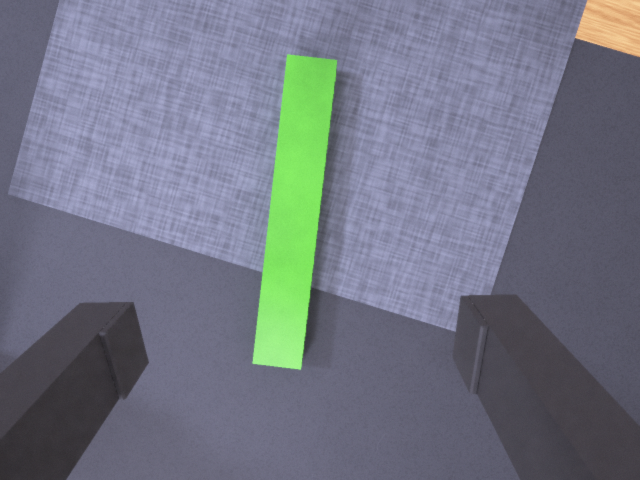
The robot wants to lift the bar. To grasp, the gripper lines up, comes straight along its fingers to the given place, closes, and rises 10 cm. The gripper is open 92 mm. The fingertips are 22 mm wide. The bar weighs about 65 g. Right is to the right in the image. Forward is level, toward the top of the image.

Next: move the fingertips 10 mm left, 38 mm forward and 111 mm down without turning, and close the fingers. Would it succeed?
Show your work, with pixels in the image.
Open fingertips: [216, 214] and [373, 210]
Their height above the table: 11 mm
Way in: clear.
The fingers overlap it by 8 mm from their tips.
Width at the pads: 31 mm
Once gripped, the pads press on it about 15° from head-on.
Weight: about 65 g
Center of mass: [295, 214]
The pads can hold that.
Answer: Yes.
